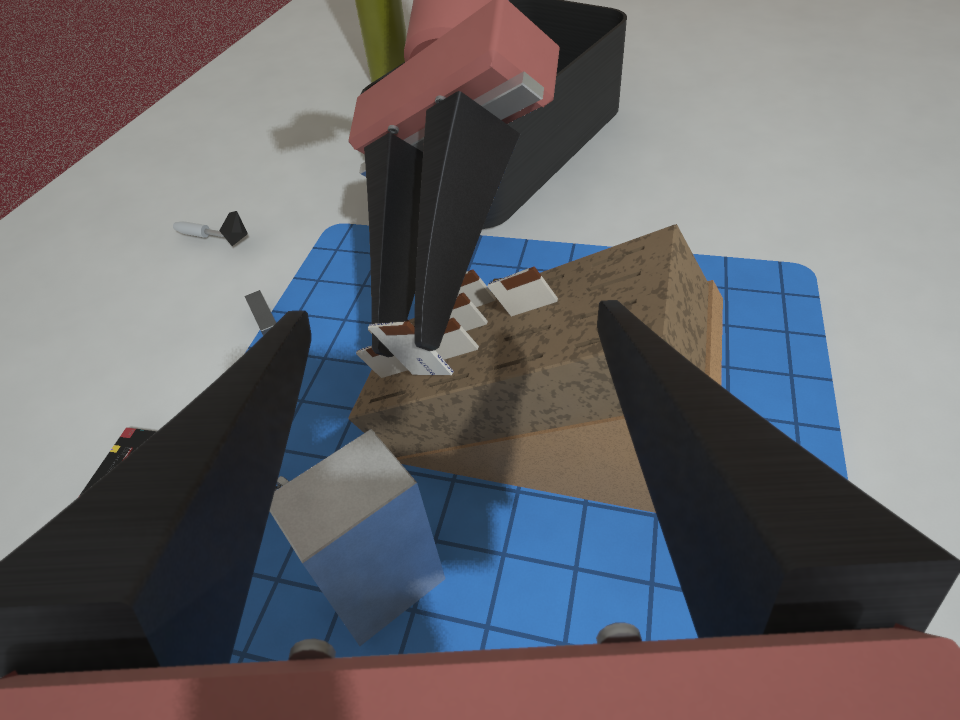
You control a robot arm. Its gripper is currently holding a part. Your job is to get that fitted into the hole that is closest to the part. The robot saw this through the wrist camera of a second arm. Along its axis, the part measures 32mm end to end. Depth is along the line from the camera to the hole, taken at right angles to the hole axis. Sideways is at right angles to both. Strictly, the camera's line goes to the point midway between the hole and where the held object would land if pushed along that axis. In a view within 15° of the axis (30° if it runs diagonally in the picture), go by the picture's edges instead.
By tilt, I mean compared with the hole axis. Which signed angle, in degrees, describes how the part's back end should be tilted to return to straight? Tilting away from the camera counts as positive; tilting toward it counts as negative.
+4°
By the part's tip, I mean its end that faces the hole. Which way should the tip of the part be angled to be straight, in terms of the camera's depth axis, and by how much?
Toward the camera, 4°
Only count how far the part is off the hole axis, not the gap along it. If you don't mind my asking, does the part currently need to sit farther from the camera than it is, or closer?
farther
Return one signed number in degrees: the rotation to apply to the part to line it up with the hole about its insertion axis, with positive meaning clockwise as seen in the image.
-13
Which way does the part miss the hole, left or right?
left
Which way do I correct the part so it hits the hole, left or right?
right
